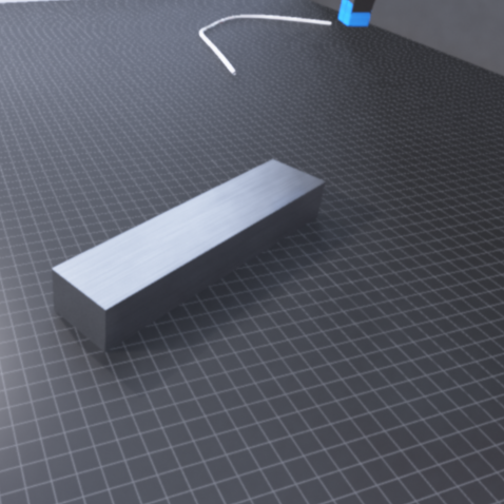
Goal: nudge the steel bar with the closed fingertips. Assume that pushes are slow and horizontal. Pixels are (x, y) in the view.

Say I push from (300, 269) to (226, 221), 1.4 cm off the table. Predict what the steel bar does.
It slides, and turns counterclockwise by about 20° (seen from above).

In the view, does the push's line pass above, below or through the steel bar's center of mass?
Above it

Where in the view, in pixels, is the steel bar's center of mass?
(203, 239)

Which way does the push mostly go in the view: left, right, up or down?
left
